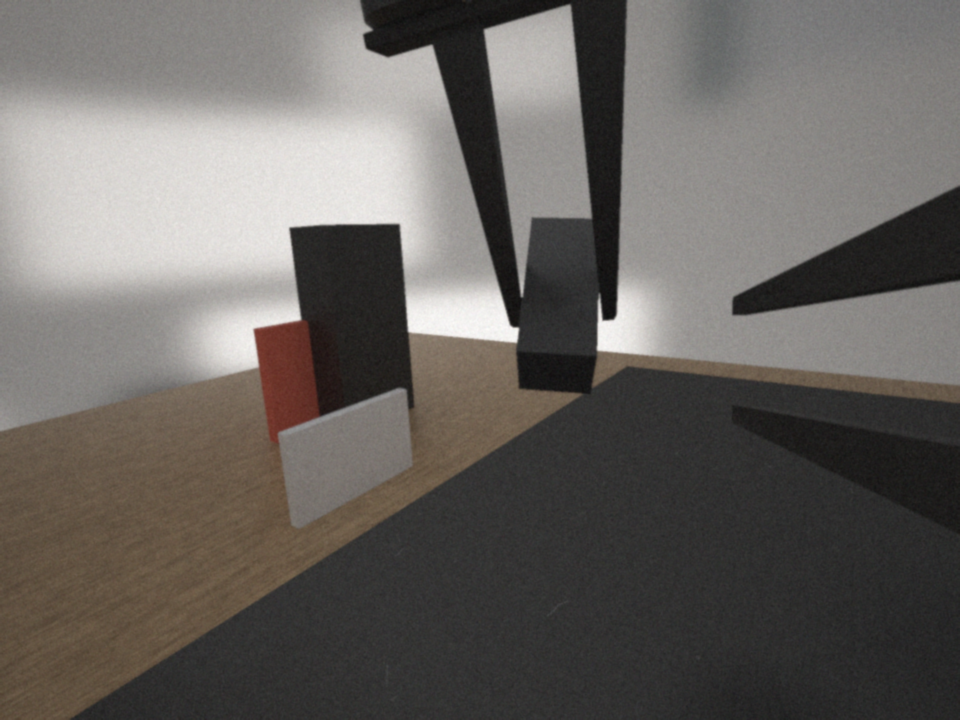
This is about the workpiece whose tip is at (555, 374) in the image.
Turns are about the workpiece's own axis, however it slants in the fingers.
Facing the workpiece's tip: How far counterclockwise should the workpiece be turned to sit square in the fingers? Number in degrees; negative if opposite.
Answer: 13
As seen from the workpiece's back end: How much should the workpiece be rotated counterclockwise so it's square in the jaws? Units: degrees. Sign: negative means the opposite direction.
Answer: -13
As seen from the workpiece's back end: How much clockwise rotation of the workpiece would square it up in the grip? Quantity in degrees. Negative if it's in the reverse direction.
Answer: 13
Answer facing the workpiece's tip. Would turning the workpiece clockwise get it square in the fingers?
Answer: no
